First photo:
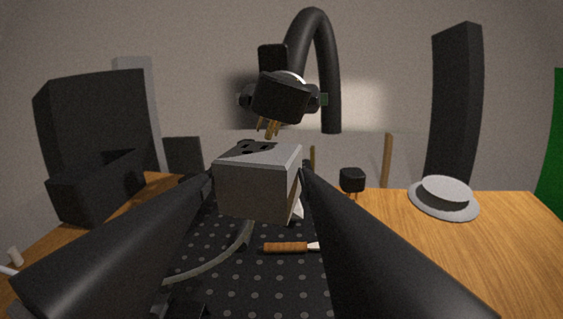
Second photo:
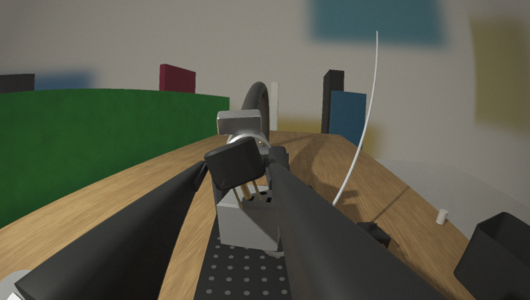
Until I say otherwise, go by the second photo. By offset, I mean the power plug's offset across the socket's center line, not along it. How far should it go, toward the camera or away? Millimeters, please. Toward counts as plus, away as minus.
-16.6 mm
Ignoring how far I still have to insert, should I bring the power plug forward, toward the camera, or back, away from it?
I should bring it back.
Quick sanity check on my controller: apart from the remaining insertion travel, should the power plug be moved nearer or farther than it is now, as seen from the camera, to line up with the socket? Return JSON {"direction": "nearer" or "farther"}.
{"direction": "farther"}
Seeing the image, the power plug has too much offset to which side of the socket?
The left
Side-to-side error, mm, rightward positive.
-7.8 mm
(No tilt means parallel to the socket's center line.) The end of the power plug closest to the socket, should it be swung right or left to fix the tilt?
It should be swung left.
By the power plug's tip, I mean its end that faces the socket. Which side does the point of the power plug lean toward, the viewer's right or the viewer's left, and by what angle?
The viewer's right, 20°
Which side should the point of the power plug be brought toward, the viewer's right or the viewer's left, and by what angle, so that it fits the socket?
The viewer's left, 20°
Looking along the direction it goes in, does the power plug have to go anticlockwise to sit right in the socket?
No
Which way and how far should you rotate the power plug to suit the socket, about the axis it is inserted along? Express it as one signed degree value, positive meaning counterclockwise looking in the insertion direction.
-24°
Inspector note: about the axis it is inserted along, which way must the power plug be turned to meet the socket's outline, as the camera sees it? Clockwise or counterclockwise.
clockwise
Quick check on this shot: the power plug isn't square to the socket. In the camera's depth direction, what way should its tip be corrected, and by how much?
Away from the camera, 5°
